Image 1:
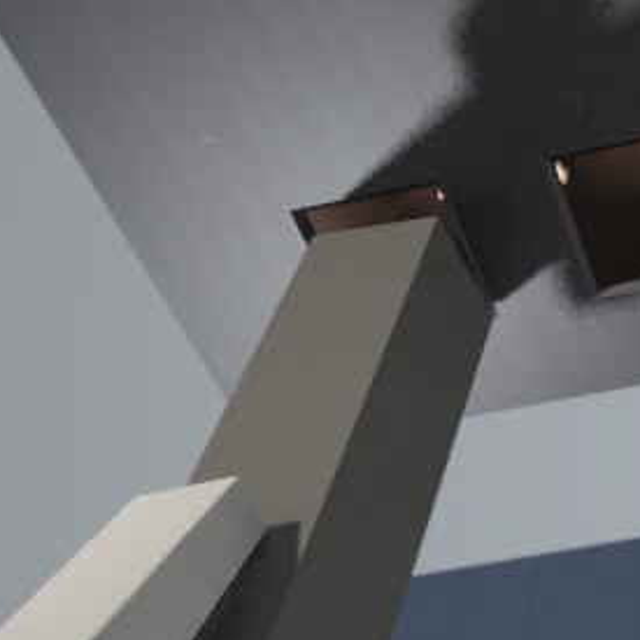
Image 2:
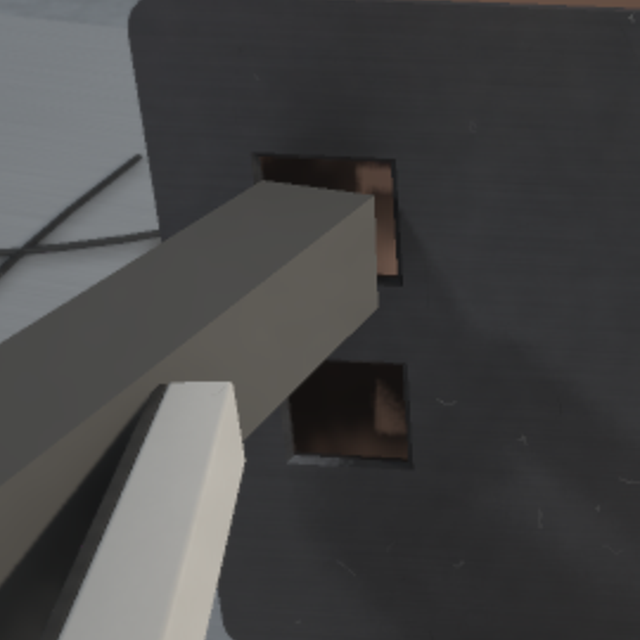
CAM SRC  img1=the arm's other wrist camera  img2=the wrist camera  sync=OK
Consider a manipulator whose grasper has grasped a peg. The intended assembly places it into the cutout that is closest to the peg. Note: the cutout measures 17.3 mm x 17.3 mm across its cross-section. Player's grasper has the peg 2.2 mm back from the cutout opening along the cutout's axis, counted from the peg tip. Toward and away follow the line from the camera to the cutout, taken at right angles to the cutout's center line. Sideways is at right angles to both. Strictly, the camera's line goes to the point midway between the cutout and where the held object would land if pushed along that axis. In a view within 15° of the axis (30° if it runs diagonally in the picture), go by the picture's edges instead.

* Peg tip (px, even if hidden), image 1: [408, 273]
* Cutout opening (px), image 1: [397, 265]
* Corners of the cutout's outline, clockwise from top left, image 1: [299, 216], [436, 187], [489, 312], [361, 337]
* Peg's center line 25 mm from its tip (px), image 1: [346, 425]
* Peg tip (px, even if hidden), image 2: [323, 242]
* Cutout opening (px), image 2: [328, 221]
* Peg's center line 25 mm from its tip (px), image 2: [220, 323]
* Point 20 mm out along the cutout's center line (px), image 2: [283, 297]
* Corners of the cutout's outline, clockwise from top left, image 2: [257, 158], [389, 165], [396, 281], [270, 274]
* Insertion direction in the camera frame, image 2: [0.06, -0.44, 0.89]
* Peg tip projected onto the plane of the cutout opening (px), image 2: [327, 234]
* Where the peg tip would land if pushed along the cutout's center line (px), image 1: [413, 264]
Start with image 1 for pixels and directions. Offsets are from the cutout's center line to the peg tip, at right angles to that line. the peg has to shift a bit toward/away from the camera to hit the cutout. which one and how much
away, 1.3 mm
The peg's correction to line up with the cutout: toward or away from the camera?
Away
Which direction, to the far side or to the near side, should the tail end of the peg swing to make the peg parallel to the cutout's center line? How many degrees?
12° to the near side
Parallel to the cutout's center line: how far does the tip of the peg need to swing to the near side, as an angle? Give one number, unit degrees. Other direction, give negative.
-12
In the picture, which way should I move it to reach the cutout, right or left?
left
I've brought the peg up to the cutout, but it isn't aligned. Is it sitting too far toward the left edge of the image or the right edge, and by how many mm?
The right edge, 1.5 mm
